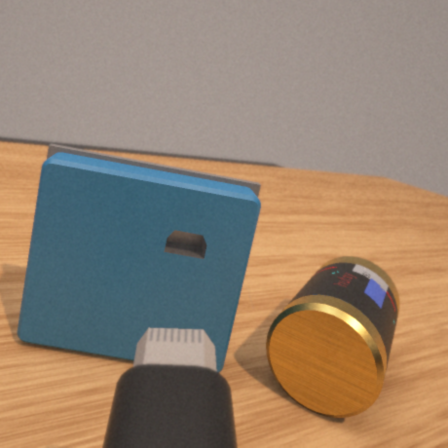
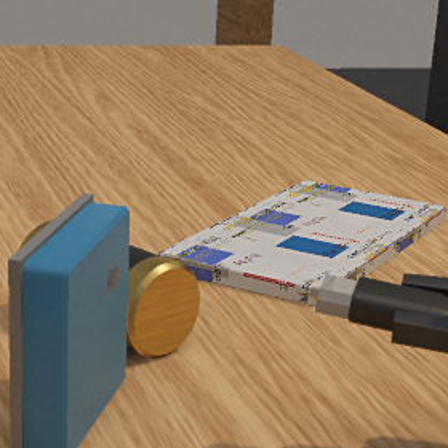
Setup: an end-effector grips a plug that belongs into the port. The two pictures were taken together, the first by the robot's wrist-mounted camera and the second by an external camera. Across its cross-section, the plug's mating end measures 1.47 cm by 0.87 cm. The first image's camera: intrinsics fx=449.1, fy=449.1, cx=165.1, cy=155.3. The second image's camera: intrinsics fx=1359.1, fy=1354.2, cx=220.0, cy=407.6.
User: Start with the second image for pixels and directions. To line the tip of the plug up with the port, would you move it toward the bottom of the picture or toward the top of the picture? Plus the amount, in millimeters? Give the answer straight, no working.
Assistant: 4.5 mm down
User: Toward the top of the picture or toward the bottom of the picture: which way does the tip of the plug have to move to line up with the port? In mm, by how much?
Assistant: 4.5 mm down
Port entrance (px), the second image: [112, 279]
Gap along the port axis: 77.4 mm
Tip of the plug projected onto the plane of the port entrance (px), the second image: [107, 266]
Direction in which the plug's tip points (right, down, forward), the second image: [-0.96, -0.23, 0.16]
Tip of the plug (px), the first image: [175, 347]
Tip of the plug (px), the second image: [320, 291]
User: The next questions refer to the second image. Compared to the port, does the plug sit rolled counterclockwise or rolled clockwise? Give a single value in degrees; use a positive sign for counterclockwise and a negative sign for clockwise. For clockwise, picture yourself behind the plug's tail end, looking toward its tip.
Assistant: 10.9
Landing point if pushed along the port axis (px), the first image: [170, 221]
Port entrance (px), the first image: [186, 244]
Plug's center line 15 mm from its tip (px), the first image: [172, 411]
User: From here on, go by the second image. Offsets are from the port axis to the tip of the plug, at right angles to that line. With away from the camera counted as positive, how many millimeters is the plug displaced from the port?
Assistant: -9.6 mm
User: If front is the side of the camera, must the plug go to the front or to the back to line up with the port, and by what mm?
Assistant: To the back, 9.6 mm.
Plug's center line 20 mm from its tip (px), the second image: [376, 303]
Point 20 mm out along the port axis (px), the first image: [189, 266]
